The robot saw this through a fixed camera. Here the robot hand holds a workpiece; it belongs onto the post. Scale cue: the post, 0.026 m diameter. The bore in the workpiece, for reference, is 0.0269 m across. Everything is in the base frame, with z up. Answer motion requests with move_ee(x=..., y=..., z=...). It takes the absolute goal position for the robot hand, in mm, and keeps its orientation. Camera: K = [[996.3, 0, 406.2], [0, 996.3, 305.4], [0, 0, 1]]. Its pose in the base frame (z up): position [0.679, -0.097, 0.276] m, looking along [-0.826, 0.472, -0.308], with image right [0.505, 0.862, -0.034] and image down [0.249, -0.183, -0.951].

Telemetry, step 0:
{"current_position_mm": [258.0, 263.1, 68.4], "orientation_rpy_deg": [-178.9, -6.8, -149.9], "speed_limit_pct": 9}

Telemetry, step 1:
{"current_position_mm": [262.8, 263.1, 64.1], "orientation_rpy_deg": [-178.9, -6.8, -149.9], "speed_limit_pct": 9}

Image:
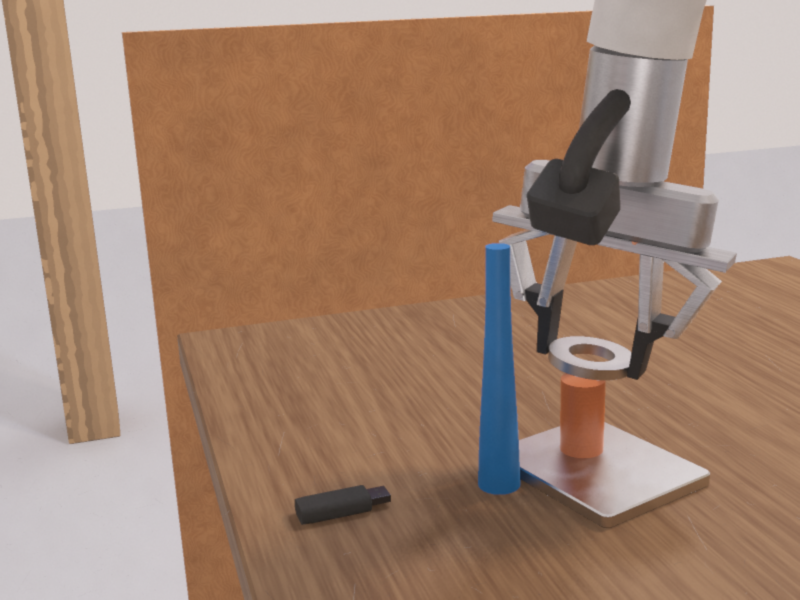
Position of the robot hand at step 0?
[258.0, 263.1, 68.4]
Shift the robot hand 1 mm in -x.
move_ee(x=261.8, y=263.1, z=64.1)
